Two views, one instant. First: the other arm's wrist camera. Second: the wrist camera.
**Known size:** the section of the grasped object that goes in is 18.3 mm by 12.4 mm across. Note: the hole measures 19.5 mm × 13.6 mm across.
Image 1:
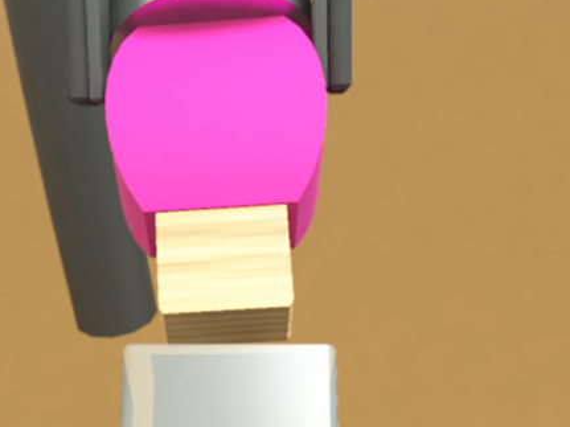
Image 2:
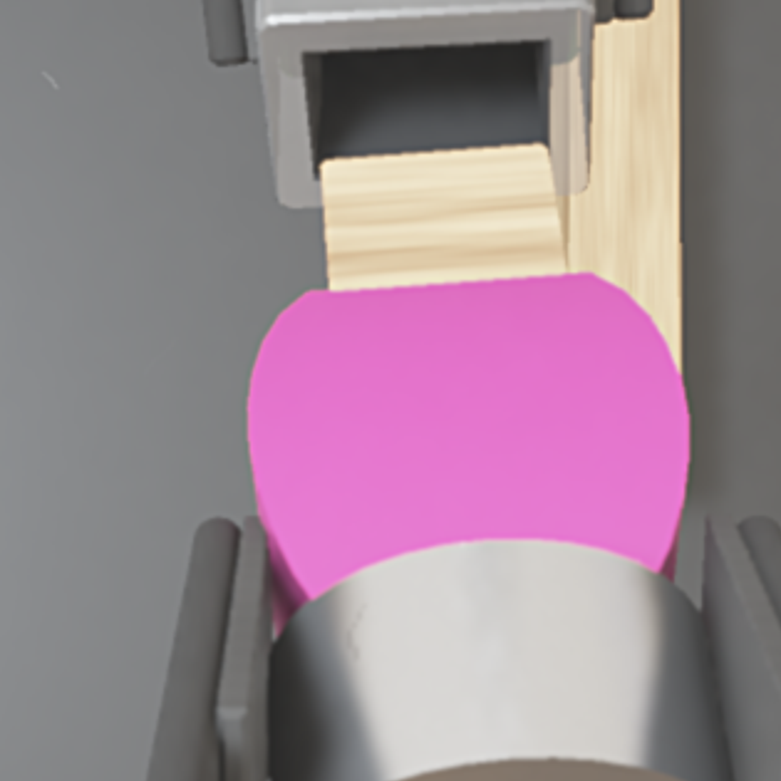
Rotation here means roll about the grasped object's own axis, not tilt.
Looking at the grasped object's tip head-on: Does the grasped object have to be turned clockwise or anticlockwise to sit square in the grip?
Anticlockwise
